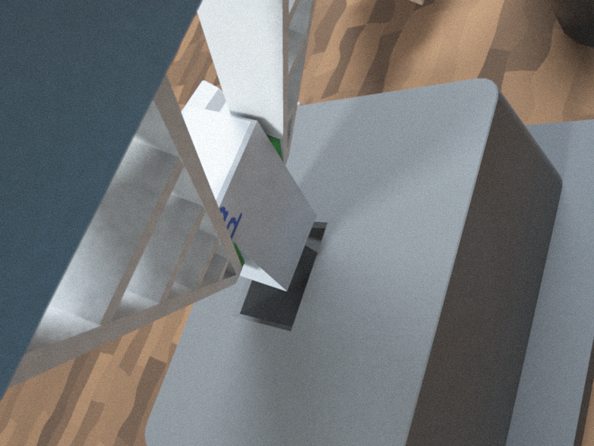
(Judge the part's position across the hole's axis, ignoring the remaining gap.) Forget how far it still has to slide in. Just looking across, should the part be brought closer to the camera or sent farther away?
farther away
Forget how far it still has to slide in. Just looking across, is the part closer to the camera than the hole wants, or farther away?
closer
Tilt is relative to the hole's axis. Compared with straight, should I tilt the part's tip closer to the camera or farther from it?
Closer to the camera.
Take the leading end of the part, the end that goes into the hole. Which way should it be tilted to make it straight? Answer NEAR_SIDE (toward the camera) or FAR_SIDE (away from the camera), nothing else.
NEAR_SIDE
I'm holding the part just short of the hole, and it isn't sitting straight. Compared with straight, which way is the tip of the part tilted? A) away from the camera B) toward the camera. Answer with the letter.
A
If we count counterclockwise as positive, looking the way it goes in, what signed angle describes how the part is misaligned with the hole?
-2°
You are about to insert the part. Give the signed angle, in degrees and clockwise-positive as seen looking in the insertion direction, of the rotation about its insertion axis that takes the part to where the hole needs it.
-2°
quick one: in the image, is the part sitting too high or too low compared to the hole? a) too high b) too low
a
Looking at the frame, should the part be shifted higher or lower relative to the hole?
Lower
